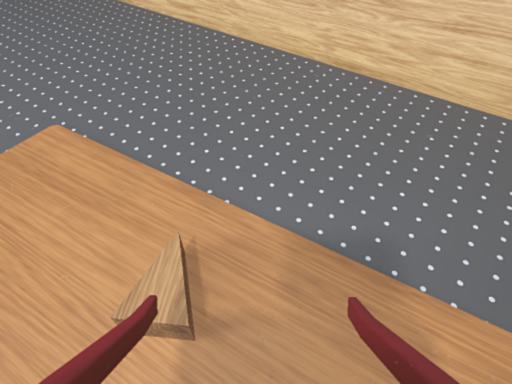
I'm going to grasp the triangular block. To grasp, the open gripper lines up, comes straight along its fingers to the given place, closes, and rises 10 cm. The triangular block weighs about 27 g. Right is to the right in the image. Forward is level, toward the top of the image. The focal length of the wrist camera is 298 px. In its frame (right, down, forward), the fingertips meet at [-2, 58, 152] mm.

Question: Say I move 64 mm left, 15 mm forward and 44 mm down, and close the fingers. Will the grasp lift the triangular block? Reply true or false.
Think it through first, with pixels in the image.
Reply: Open fingertips: [79, 308] and [228, 310]
Their height above the table: 16 mm
Way in: clear.
The fingers overlap it by 19 mm from their tips.
Width at the pads: 46 mm
Once gripped, the pads press on it head-on.
Weight: about 27 g
Center of mass: [165, 296]
The pads can hold that.
Answer: true

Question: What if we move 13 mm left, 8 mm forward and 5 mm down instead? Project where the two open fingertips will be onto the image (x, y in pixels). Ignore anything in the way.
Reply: [138, 294] and [318, 296]

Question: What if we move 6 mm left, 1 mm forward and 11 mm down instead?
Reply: [152, 311] and [332, 313]
